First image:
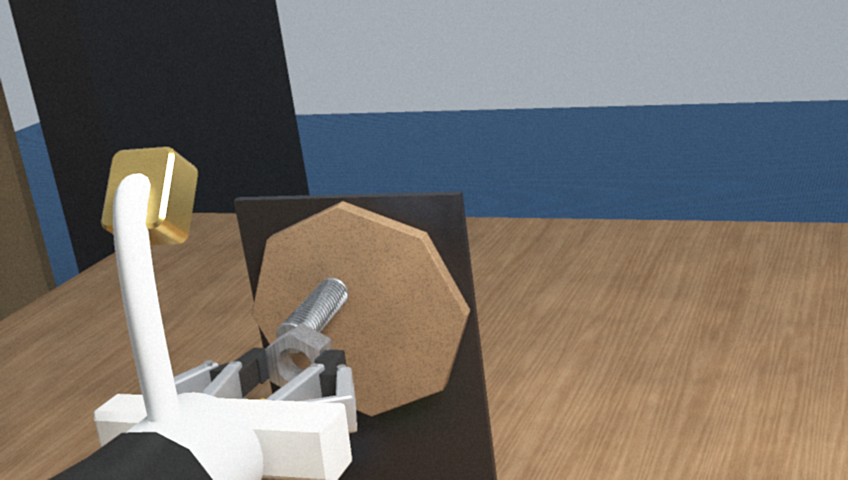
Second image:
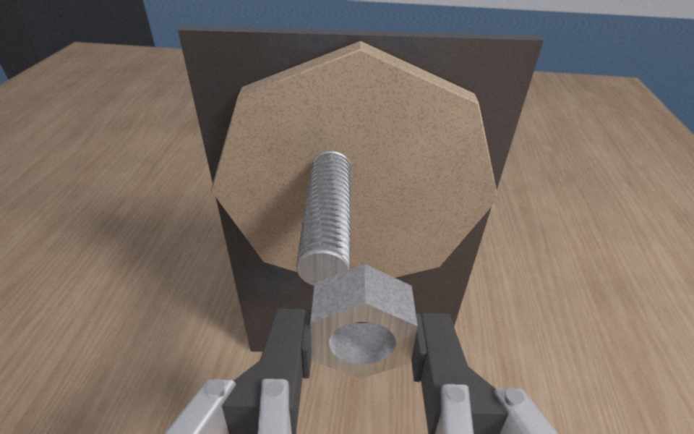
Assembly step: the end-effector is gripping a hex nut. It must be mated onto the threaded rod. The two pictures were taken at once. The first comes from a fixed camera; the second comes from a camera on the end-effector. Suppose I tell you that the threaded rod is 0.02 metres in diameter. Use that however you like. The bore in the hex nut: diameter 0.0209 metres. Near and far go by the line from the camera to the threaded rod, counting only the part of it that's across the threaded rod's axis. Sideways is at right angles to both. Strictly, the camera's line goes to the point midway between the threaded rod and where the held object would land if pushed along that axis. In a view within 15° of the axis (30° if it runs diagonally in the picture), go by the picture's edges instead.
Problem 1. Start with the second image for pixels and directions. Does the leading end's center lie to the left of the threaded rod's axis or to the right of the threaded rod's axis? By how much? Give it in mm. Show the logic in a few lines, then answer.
Leading end at (361, 303), threaded rod at (322, 270)
Gap along the axis ≈ 11.5 mm
Pushed straight on, it lands at (361, 277)
Its miss has a component of 38.9 px right
Scale that way ≈ 2.76 px/mm
Offset = 38.9 / 2.76 = 14.1 mm
Answer: right, 14.1 mm

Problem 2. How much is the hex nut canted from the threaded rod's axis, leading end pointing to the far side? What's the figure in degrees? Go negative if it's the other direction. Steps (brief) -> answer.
Leading end at (361, 303)
10 mm back along its center line: (362, 326)
If it were straight, that would be at (362, 327)
The difference has a component of 1.5 px to the near side
At about 1.82 px/mm, that's 1.5 / 1.82 = 0.8 mm
Its rear end leans asin(0.8 / 10) = 5° that way, so its leading end points to the far side
Answer: 5

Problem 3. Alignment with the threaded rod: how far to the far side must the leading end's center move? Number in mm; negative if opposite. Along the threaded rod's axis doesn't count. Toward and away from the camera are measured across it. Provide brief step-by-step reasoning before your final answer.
The second image: leading end at (361, 303), threaded rod at (322, 270)
The first image: leading end at (306, 353), threaded rod at (291, 338)
Let g be the gap along the axis, d the offset away from the second image's camera, and s the offset to the right in the second image
s ≈ 14.1 mm
In the second image it looks 10.0 mm out along the axis: 0.74 g + 0.67 d - 0.04 s = 10.0
In the first image it looks 12.0 mm across the axis (right is positive): 0.72 d + 0.69 s = 12.0
Solving: g = 11.4 mm, d = 3.2 mm
Answer: -3.2

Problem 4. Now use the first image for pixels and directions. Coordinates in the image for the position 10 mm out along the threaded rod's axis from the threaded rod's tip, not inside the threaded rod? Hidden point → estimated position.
(284, 346)

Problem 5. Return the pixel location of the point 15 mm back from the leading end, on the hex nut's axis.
(295, 364)

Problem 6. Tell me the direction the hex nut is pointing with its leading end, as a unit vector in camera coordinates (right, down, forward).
[0.30, -0.30, 0.91]

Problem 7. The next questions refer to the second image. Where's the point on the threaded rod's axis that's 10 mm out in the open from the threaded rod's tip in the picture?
(321, 292)

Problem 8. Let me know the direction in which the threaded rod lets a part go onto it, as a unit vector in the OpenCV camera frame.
[0.02, -0.65, 0.76]

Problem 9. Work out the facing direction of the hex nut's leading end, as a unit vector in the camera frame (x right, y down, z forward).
[0.01, -0.59, 0.81]

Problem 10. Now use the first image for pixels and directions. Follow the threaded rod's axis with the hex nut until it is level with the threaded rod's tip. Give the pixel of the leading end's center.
(314, 344)
